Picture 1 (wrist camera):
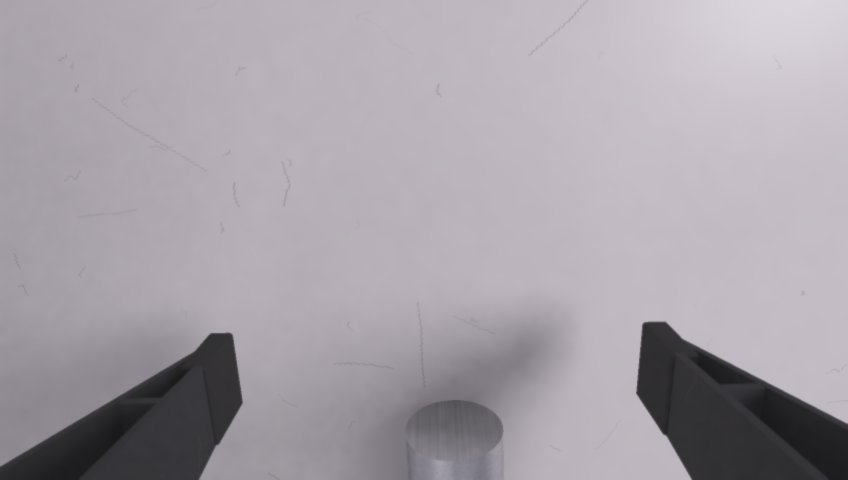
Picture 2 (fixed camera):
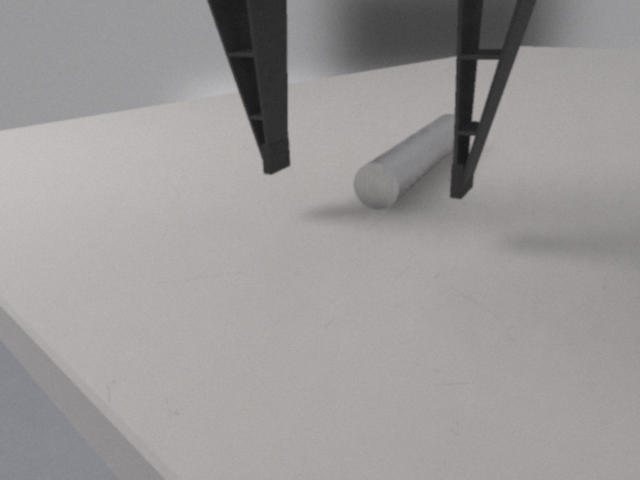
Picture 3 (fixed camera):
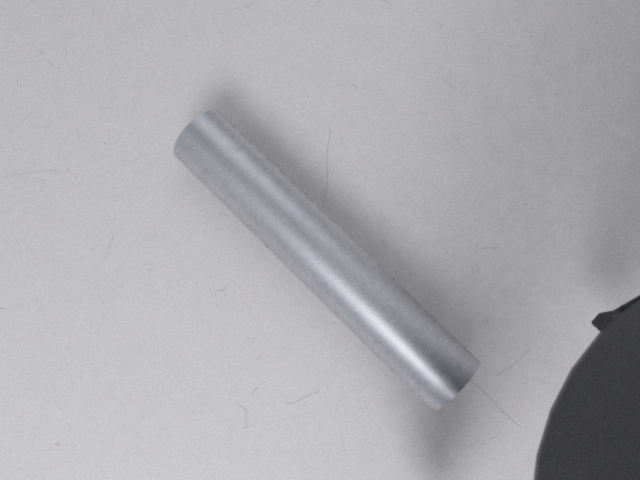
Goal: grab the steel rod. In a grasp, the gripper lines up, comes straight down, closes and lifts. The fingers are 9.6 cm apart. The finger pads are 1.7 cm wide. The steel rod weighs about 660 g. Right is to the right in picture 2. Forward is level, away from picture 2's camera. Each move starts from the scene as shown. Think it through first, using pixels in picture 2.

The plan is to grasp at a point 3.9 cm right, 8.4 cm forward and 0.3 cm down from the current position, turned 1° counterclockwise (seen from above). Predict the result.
Open fingertips: (345, 139) and (488, 151)
Their height above the table: 2.2 cm
Way in: clear.
The fingers overlap it by 0.5 cm from their tips.
They meet a corner or a slope.
That's too steep for friction to hold.
Answer: It slips out of the fingers as they lift.

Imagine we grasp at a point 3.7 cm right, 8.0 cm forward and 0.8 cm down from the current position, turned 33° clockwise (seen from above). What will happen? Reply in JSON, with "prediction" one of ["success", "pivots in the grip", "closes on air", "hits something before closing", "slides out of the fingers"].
Open fingertips: (370, 140) and (461, 171)
Their height above the table: 1.7 cm
Way in: clear.
The fingers overlap it by 1.0 cm from their tips.
They meet a corner or a slope.
That's too steep for friction to hold.
Answer: {"prediction": "slides out of the fingers"}

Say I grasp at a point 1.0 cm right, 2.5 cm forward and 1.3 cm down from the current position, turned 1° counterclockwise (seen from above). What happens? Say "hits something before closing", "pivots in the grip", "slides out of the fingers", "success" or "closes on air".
Open fingertips: (301, 179) and (462, 198)
Their height above the table: 1.3 cm
Way in: clear.
The fingers overlap it by 1.4 cm from their tips.
Width at the pads: 2.6 cm
Once gripped, the pads press on it head-on.
Weight: about 660 g
Center of mass: (418, 154), 7.2 cm horizontally from the middle of where it's gripped
That's more twist than the pads can resist.
Answer: pivots in the grip

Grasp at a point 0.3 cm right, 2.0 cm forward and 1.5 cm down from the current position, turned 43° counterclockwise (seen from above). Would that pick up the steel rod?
Open fingertips: (278, 206) and (445, 186)
Their height above the table: 1.0 cm
Way in: clear.
The fingers overlap it by 1.7 cm from their tips.
They only catch its edge, so the first finger pushes it aside.
Answer: No

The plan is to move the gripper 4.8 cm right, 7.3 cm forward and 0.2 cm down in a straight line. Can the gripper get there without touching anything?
Path of the gripper's tip: (361, 180) to (431, 146)
Height above the table: 2.5 cm to 2.3 cm
Nothing is in the way.
Answer: Yes.
